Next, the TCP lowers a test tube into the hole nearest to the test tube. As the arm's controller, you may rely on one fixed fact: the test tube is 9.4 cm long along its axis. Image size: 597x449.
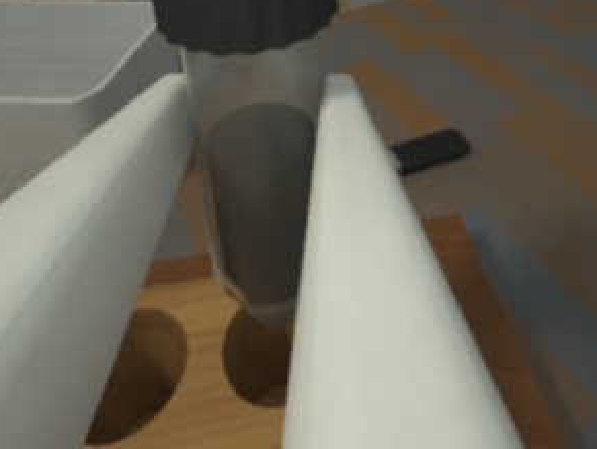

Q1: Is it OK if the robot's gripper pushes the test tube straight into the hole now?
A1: Yes. It's lined up and straight, so push it straight in.
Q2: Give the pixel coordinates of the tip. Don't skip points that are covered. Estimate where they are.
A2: (277, 317)
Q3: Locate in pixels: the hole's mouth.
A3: (280, 339)
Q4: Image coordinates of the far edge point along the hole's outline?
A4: (275, 285)
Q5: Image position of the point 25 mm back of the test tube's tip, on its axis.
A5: (270, 238)
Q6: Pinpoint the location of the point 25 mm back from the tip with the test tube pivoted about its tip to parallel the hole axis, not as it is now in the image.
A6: (270, 238)
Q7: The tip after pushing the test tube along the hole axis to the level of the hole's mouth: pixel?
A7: (279, 339)
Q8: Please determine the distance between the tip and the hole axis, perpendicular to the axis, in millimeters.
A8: 0
